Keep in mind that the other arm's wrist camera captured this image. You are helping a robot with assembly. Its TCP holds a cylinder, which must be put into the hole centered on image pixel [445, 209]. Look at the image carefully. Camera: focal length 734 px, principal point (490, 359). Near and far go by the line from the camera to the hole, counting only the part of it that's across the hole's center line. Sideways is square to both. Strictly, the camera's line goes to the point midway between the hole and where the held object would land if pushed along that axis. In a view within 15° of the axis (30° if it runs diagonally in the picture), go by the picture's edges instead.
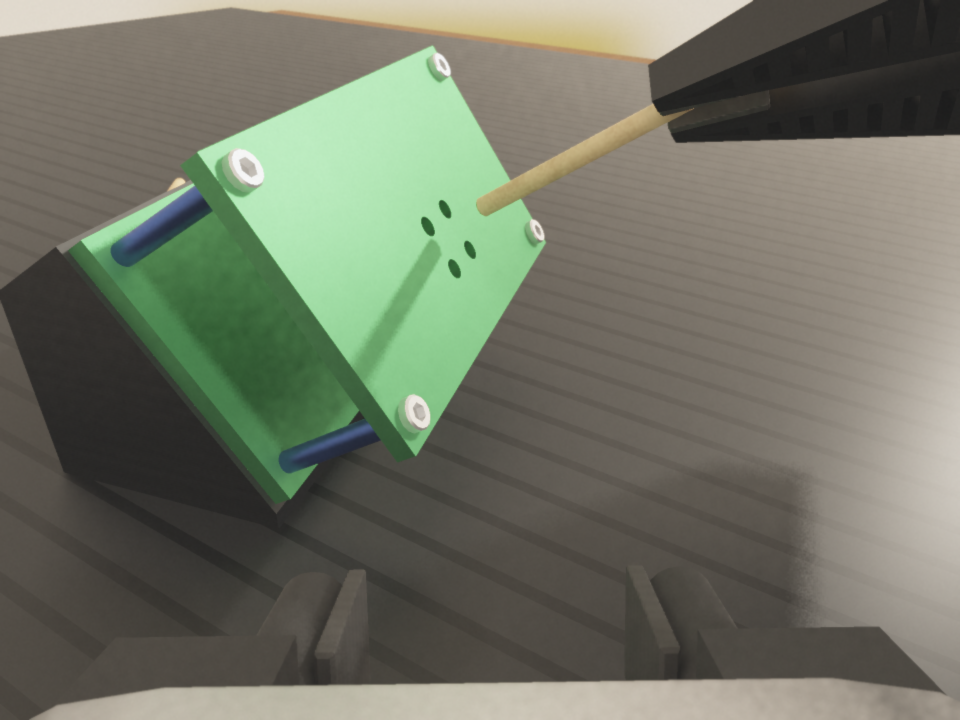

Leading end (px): (480, 208)
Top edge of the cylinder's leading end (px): (476, 201)
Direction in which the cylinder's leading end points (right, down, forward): [-0.81, 0.32, 0.49]
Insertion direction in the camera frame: [-0.81, 0.32, 0.49]
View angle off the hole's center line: 62 deg
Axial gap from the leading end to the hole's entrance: 9.1 mm
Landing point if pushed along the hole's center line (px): (448, 225)

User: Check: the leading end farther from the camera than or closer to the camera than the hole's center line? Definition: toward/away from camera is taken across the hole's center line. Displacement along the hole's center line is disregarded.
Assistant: Closer

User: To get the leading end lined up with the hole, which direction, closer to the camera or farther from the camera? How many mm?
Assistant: 2.1 mm farther

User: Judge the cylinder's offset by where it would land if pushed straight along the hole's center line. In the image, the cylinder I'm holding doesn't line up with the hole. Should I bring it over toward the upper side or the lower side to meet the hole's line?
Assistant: upper

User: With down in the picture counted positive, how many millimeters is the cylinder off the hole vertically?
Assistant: 3.6 mm
